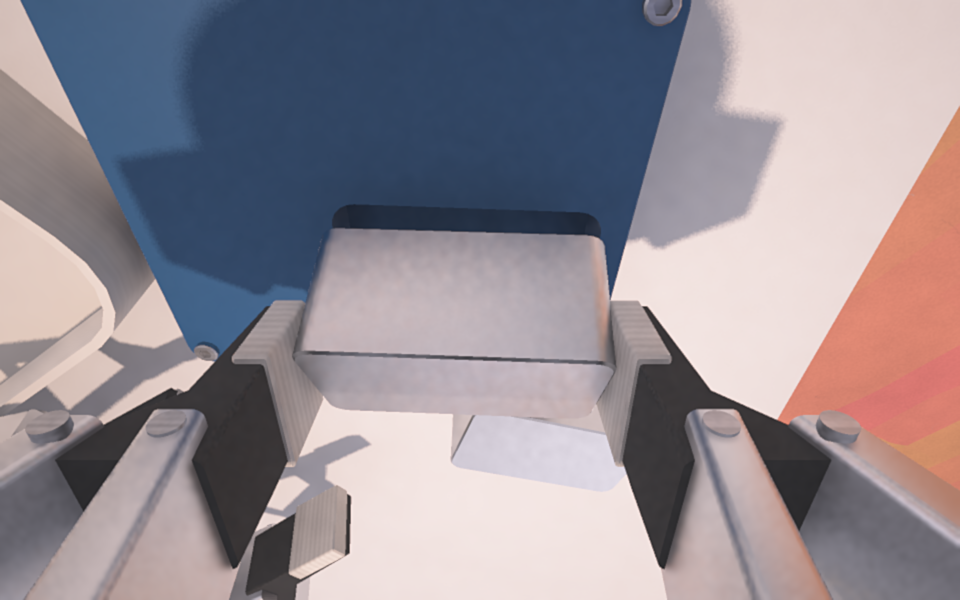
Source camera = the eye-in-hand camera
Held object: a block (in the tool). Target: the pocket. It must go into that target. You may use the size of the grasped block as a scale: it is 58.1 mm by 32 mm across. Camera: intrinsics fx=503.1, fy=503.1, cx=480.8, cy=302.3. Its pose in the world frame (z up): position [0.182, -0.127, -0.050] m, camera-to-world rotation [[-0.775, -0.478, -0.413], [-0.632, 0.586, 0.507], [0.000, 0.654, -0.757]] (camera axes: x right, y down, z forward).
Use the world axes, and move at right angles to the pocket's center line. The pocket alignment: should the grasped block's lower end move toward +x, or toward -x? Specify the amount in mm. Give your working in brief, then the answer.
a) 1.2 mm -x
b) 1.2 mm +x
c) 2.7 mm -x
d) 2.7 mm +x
Move to the right ≈ 0.4 mm, along [-0.81, -0.59, 0.00]
Move further from the camera ≈ 4.0 mm, along [-0.59, 0.81, 0.00]
x: 0.4 × -0.81 + 4.0 × -0.59 = -2.7 mm
Final answer: c

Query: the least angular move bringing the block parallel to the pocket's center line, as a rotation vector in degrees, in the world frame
[16, 10, 0]

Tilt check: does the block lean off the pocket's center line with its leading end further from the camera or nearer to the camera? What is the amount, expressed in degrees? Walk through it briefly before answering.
If it were straight, the block would be seen about 38° from end-on
It's seen about 57° from end-on
Its rear end leans 57 - 38 = 19° further from the camera, so its leading end points nearer to the camera
Final answer: 19° nearer

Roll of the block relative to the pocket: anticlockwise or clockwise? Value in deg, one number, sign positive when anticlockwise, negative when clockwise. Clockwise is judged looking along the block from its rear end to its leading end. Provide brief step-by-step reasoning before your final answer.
Across its leading end, its midline runs from (339, 270) to (590, 277)
Matched to the pocket, that would run from (338, 267) to (589, 280)
So it's rolled about 2° anticlockwise
Final answer: +2

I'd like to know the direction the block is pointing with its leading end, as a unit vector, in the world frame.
[0.18, -0.28, -0.94]

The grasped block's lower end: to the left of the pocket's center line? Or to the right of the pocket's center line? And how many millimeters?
0.4 mm left

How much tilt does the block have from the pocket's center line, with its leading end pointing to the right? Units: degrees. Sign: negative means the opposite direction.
+1

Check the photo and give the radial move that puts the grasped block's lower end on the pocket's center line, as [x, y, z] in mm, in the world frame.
[-2.7, 3.0, 0.0]

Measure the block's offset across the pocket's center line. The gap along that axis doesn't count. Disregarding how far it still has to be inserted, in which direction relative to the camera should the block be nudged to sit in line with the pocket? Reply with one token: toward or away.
away

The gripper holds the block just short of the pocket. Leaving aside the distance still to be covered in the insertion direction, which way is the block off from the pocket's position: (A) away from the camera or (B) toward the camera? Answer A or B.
B
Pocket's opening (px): (466, 271)
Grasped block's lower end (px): (464, 273)
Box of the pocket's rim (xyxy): [328, 203, 605, 326]
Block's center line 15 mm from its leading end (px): (460, 333)
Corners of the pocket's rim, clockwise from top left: (328, 203), (605, 213), (579, 326), (349, 320)
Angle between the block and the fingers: 32°
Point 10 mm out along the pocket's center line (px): (465, 298)
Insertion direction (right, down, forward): [0.00, -0.65, 0.76]
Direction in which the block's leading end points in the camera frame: [0.04, -0.87, 0.50]
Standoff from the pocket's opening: 6.3 mm
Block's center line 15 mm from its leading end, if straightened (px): (462, 318)
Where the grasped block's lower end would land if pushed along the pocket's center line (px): (465, 257)
